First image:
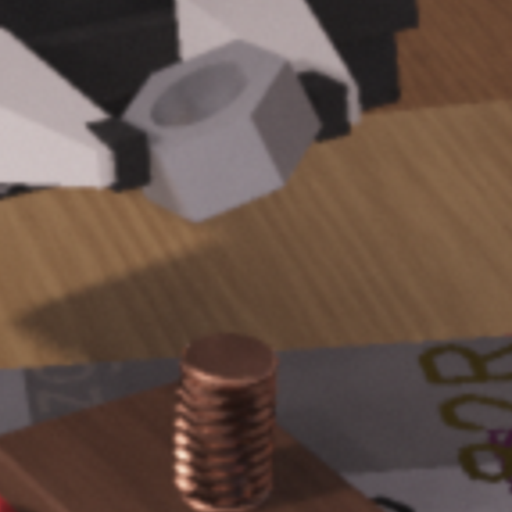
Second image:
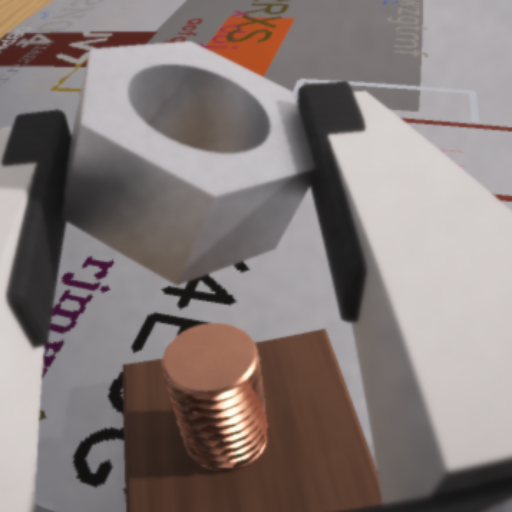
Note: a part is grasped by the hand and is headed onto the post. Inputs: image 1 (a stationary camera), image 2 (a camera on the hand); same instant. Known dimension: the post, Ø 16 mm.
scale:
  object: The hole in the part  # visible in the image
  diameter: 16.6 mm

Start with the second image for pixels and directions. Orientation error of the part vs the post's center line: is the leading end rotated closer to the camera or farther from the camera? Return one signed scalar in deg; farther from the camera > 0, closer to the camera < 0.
12

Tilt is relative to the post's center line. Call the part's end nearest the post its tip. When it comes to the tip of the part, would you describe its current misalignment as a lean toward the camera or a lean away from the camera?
Away

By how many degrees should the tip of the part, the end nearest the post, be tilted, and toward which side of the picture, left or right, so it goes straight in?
23° to the right

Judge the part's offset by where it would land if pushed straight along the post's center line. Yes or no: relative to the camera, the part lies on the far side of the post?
No

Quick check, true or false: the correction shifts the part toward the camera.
False

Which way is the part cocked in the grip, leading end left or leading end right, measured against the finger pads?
Left
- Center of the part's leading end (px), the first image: [235, 164]
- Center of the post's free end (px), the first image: [229, 356]
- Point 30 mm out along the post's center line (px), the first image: [235, 187]
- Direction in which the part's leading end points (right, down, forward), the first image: [0.38, 0.82, 0.43]
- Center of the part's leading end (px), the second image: [168, 193]
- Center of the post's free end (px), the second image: [209, 355]
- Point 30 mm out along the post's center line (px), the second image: [179, 202]
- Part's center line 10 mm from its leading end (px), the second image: [191, 130]
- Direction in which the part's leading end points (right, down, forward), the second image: [-0.30, 0.75, 0.59]
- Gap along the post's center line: 32.9 mm
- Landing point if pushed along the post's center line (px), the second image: [204, 365]
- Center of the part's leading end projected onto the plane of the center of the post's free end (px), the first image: [227, 349]
